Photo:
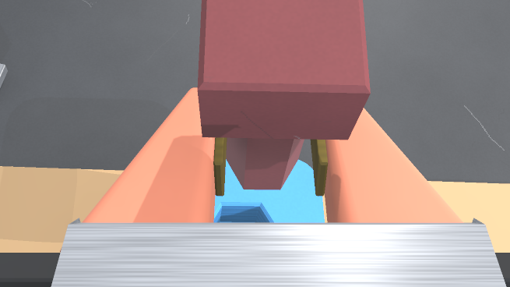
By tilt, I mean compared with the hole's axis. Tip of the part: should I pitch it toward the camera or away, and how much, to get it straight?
Toward, 7°
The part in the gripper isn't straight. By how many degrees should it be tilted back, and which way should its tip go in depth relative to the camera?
7°, tip toward the camera
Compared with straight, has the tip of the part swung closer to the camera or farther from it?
farther
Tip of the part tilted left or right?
Right
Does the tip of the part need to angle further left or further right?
Further left
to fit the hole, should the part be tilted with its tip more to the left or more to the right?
left
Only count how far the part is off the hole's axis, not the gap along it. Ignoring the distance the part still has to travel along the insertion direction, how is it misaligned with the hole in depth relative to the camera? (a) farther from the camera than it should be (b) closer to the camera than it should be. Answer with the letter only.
a
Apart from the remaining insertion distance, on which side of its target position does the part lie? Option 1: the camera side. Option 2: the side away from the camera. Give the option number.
2
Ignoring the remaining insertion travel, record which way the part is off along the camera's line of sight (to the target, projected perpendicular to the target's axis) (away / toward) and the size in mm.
Away, 14.5 mm
